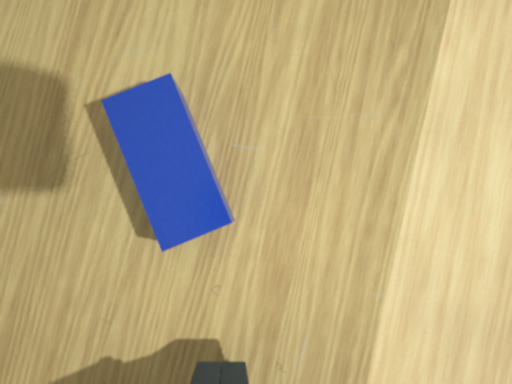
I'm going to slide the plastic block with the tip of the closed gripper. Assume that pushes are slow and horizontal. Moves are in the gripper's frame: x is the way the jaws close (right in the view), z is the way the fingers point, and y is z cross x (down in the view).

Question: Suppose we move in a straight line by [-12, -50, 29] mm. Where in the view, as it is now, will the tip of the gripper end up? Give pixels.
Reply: [191, 216]

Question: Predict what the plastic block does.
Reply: It slides along with almost no turn.
